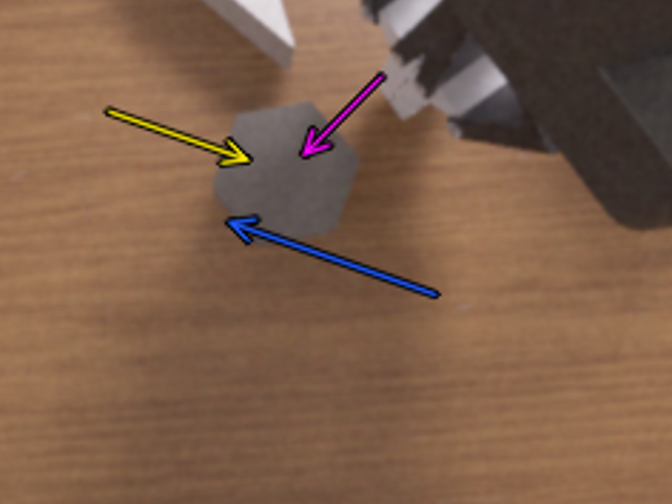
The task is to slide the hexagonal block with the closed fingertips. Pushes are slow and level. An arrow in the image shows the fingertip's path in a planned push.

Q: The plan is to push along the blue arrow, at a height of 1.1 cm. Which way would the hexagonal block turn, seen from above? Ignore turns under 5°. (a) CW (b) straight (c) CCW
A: a

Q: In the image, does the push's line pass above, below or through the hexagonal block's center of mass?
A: Below it

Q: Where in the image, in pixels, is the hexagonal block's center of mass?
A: (283, 176)

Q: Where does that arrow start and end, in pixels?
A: From (435, 294) to (230, 222)
